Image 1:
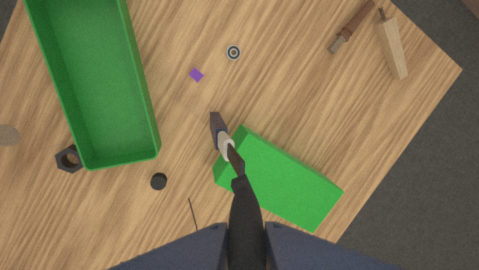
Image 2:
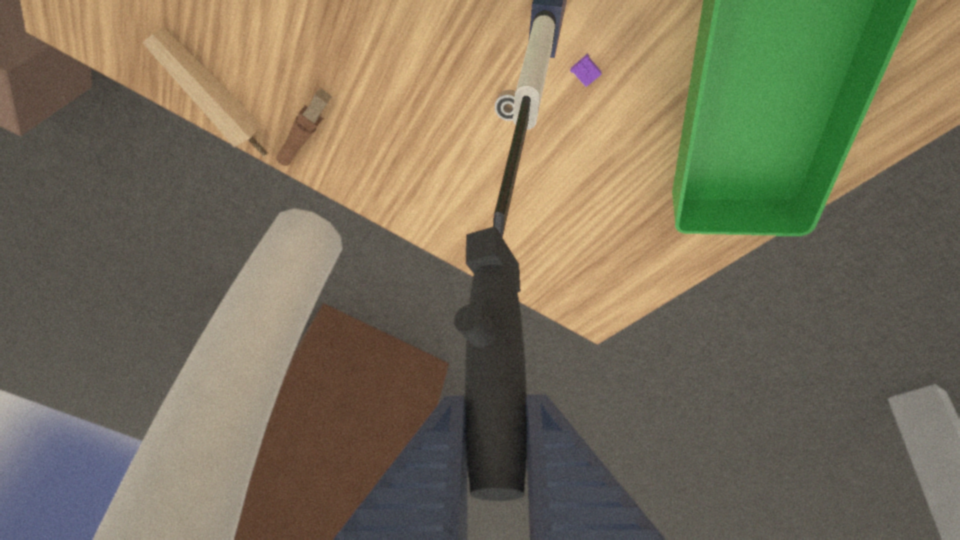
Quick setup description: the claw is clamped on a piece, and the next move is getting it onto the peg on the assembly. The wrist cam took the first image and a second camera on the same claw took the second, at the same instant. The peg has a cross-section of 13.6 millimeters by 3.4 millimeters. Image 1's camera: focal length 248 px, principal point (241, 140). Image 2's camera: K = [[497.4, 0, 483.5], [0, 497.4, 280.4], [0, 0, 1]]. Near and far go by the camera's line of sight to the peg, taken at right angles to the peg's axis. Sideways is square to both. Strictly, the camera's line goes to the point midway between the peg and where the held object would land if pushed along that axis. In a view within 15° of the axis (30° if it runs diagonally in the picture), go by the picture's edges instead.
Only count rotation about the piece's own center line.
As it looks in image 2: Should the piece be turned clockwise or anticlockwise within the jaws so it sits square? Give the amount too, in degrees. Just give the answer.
Clockwise, 21.6°

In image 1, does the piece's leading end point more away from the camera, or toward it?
Away

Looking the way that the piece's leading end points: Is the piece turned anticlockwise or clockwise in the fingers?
Anticlockwise

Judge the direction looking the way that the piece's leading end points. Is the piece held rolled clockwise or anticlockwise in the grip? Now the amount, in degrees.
Anticlockwise, 21.6°

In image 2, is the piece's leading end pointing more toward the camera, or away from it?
Away

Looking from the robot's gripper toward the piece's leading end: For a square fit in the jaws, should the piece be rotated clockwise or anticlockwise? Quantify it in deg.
Clockwise, 21.6°
